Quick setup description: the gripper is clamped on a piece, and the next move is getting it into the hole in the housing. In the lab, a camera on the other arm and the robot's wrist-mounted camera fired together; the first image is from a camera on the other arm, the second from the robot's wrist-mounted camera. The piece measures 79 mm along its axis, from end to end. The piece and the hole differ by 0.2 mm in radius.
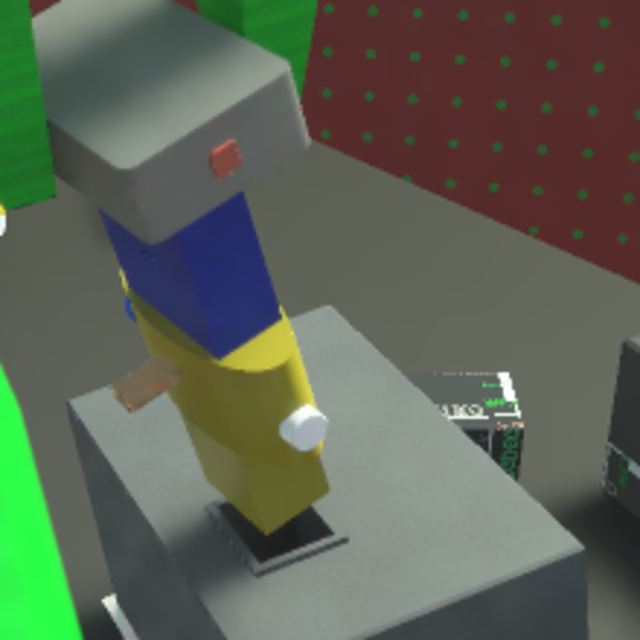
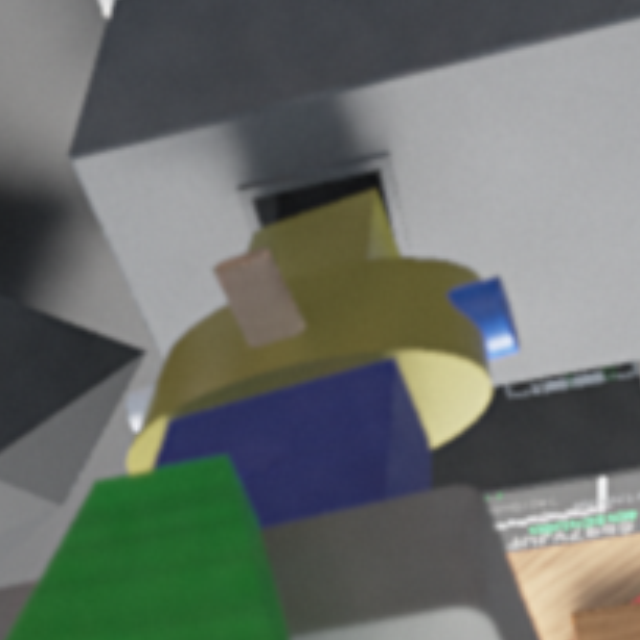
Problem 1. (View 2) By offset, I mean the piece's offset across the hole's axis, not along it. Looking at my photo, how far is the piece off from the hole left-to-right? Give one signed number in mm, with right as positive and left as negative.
+1 mm
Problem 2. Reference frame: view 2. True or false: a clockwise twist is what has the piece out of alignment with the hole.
False
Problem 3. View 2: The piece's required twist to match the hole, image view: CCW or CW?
CW
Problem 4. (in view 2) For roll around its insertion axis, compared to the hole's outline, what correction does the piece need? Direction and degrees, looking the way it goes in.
Clockwise 9°
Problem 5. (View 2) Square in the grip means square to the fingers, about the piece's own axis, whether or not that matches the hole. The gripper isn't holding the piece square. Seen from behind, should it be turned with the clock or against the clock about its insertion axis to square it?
It should be turned with the clock.
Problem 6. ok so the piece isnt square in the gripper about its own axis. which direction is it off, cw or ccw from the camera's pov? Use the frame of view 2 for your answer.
ccw
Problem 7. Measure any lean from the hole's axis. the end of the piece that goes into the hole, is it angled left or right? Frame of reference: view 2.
right
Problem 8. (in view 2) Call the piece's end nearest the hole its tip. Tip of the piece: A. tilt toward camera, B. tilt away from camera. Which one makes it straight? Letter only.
A
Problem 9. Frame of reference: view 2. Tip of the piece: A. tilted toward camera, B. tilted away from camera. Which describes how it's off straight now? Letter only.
B
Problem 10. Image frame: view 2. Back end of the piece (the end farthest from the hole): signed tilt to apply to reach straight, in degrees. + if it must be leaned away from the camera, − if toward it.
8°
